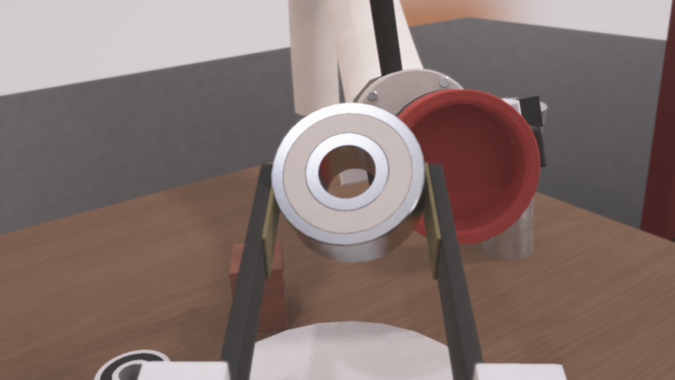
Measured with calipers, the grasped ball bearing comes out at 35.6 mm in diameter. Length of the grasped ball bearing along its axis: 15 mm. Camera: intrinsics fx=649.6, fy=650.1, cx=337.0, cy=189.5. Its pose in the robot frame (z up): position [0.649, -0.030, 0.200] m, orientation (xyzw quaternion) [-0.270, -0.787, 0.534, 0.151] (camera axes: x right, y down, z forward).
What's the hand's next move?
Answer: Tilt the grasped ball bearing's tail end 7° to the right and 30° toward the bottom of the picture, pivoting on its leading end. Move the grasped ball bearing 30.1 mm to the right and 3.8 mm toward the top of the picture. Then slide it straight in.
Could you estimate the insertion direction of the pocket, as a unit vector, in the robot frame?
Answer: [-0.58, -0.78, -0.23]
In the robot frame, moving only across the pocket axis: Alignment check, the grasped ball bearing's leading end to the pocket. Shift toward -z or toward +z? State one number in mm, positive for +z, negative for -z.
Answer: +2.3
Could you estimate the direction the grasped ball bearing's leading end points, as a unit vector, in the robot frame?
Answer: [-0.50, -0.52, -0.69]
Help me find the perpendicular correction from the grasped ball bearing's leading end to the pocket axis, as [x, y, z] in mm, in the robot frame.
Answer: [-24.7, 17.5, 2.3]
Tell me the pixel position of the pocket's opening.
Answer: (461, 168)
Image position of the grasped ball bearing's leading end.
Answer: (354, 193)
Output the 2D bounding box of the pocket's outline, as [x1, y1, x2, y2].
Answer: [397, 104, 526, 231]
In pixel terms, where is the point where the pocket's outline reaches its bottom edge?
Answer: (459, 231)
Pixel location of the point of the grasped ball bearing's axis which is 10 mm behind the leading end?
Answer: (349, 178)
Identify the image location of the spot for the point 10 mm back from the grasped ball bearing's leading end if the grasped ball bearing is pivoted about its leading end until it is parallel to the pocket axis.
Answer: (354, 200)
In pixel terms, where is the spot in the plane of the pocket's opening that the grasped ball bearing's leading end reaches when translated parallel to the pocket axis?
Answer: (353, 181)
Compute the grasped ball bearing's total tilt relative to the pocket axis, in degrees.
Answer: 31°
